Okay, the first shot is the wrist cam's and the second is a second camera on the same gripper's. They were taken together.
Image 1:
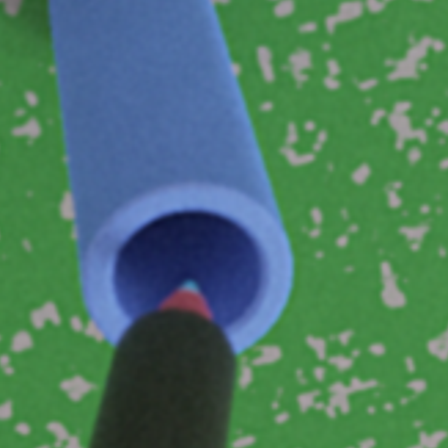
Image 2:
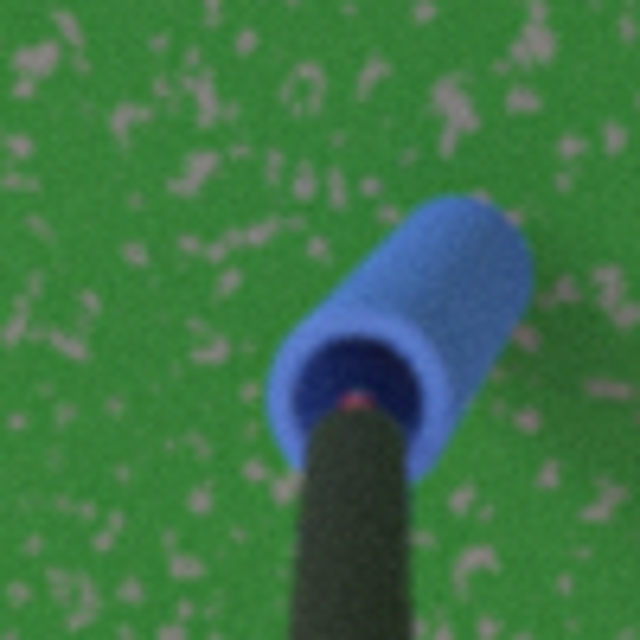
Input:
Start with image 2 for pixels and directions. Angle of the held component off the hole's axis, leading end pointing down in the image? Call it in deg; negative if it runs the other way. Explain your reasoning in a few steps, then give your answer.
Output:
Leading end at (357, 399)
30 mm back along its center line: (353, 530)
If it were straight, that would be at (287, 489)
The difference has a component of 39.0 px down in the image
At about 11.91 px/mm, that's 39.0 / 11.91 = 3.3 mm
Its tail end leans asin(3.3 / 30) = 6° that way, so its leading end points up in the image
Final answer: -6

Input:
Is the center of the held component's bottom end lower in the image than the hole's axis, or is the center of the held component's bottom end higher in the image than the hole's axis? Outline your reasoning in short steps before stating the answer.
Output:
Leading end at (357, 399), hole at (359, 405)
Gap along the axis ≈ 0.3 mm
Pushed straight in, it lands at (358, 398)
Its miss has a component of 7.0 px up in the image
Scale that way ≈ 10.63 px/mm
Offset = 7.0 / 10.63 = 0.7 mm
Final answer: Higher

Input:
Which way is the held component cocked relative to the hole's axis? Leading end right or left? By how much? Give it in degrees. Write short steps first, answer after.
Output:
Leading end at (357, 399)
30 mm back along its center line: (353, 530)
If it were straight, that would be at (287, 489)
The difference has a component of 64.9 px right
At about 11.79 px/mm, that's 64.9 / 11.79 = 5.5 mm
Its tail end leans asin(5.5 / 30) = 11° that way, so its leading end points left
Final answer: Left, 11°
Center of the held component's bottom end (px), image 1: (190, 287)
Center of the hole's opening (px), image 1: (188, 279)
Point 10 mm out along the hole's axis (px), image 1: (201, 341)
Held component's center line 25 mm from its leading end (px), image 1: (161, 429)
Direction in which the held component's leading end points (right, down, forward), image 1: [0.00, -0.37, 0.93]
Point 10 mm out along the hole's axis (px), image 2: (338, 432)
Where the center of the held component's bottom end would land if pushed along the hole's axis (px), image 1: (190, 285)

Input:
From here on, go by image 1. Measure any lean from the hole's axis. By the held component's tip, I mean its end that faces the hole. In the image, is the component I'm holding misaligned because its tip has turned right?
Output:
Yes

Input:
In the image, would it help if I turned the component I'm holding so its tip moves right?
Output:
No
